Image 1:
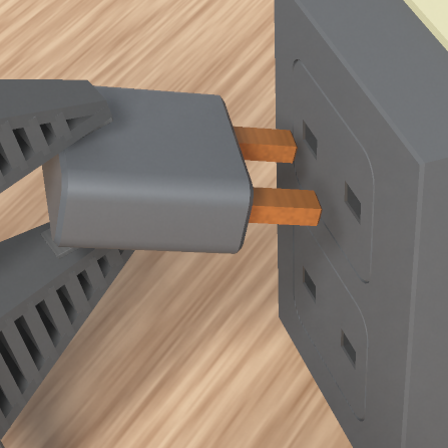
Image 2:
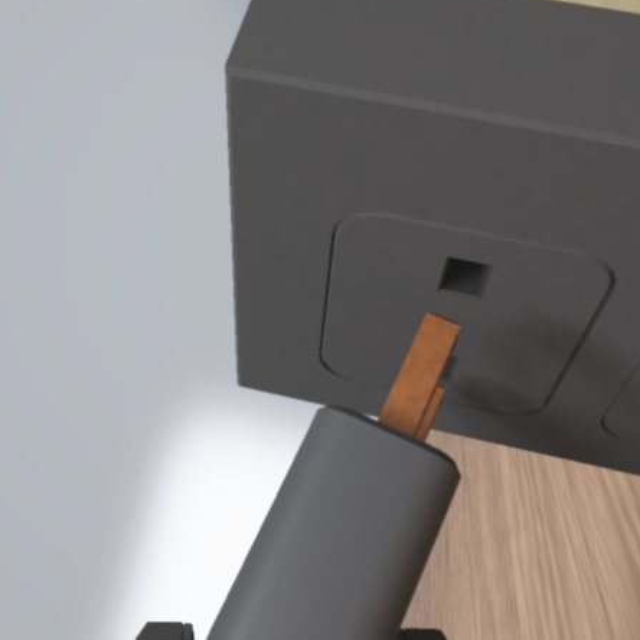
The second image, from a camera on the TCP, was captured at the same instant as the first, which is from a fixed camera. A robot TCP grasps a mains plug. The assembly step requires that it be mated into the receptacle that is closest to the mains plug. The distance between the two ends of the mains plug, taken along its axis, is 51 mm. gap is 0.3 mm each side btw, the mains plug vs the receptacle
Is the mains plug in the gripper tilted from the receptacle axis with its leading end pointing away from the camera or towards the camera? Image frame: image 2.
towards

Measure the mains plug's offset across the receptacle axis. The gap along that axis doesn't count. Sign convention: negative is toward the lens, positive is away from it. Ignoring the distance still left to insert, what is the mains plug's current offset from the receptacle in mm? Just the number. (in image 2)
-1

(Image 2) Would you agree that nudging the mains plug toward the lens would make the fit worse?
Yes

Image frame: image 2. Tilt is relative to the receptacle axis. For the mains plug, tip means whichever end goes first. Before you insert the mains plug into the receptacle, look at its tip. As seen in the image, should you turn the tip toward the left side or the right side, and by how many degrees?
The left side, 14 degrees

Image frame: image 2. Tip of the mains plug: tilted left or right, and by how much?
Right by 14°

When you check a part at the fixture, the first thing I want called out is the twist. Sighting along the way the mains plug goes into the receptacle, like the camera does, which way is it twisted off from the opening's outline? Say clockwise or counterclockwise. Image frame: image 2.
counterclockwise

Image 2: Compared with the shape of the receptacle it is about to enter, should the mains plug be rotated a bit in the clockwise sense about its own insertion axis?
Yes
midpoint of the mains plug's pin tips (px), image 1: (305,176)
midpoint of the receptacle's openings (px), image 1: (330,170)
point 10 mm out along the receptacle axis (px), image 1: (284,182)
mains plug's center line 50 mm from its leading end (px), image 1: (53,161)
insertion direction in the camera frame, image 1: [0.92, -0.24, 0.30]
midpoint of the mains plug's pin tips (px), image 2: (436,359)
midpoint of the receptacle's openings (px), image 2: (449,326)
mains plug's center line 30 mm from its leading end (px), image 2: (335,586)
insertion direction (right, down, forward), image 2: [0.23, -0.78, 0.58]
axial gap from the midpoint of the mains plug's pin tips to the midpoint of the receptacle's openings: 6 mm
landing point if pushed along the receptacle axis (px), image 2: (442,320)
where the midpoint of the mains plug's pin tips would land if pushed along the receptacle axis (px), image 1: (332,169)
